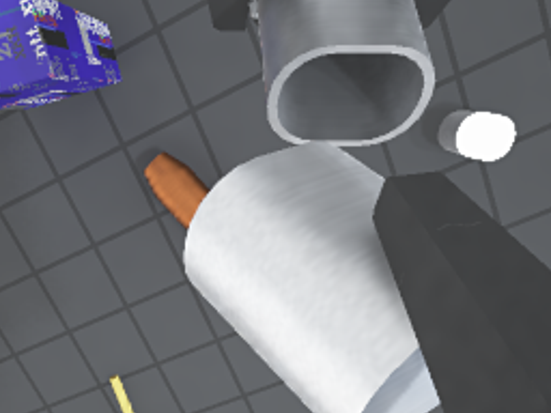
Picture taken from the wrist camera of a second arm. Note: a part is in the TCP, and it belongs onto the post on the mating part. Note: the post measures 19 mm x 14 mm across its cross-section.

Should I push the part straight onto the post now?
Not yet. Swing the part's back end 35° left, pivoting on its leading end. Turn it 9° counterclockwise, as seen from its back end. Move the part 10.8 mm right. Then guide it straight on.

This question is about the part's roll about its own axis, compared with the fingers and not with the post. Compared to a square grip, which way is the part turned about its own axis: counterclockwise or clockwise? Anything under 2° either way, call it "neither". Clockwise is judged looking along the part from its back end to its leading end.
clockwise

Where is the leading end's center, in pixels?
(265, 218)

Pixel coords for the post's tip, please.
(348, 100)

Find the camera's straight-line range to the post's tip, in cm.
7.6 cm

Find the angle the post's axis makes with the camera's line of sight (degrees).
42

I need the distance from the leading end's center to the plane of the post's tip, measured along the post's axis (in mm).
15.3

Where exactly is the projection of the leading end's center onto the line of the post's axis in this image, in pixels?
(367, 200)

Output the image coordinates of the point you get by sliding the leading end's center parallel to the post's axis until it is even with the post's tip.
(257, 120)
